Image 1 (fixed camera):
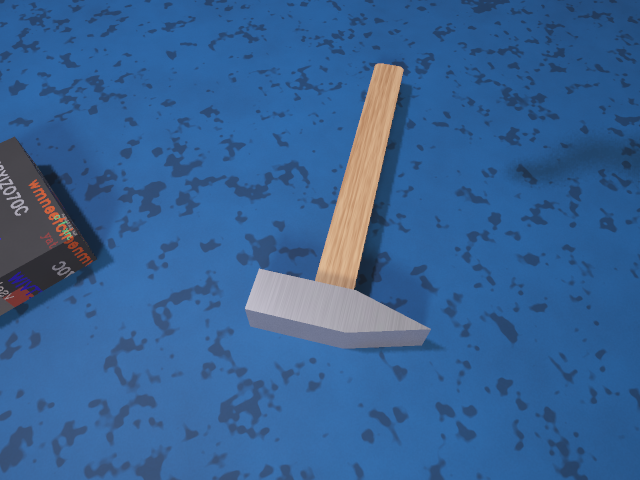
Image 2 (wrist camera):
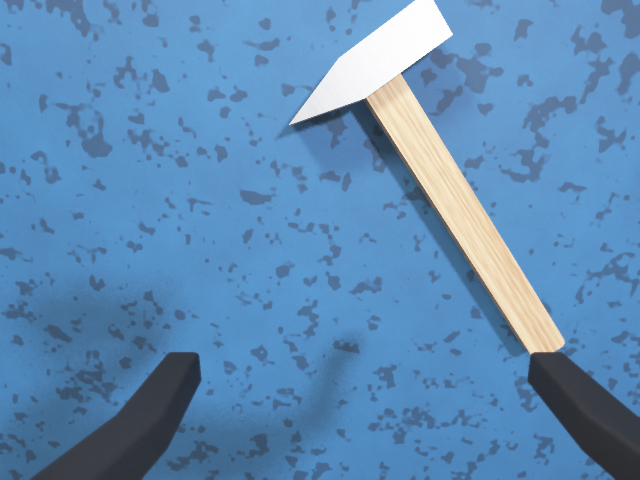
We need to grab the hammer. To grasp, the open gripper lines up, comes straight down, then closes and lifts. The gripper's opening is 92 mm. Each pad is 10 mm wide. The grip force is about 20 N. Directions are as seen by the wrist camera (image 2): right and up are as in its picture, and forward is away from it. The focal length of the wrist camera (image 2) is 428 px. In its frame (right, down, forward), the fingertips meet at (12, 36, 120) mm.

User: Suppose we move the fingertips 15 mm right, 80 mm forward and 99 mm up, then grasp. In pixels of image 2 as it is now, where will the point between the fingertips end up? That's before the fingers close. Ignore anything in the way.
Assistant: (379, 105)

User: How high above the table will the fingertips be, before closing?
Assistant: 12 mm

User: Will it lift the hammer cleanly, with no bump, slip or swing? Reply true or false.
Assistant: true
